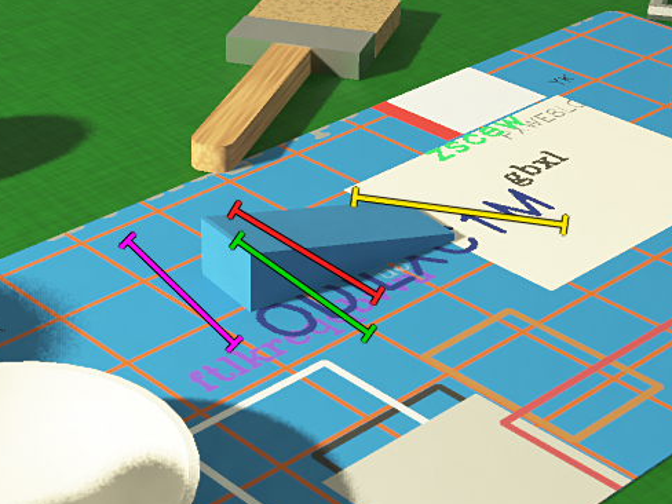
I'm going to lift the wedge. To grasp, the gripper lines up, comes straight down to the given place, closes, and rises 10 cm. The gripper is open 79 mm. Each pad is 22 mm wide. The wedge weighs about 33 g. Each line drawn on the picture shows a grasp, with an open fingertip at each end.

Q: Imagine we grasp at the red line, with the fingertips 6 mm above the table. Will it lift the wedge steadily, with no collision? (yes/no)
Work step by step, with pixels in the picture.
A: Open fingertips: (234, 209) and (377, 295)
Way in: clear.
The fingers overlap it by 13 mm from their tips.
Width at the pads: 32 mm
Once gripped, the pads press on it head-on.
Weight: about 33 g
Center of mass: (304, 246), 0 mm horizontally from the middle of where it's gripped
The pads can hold that.
Answer: yes
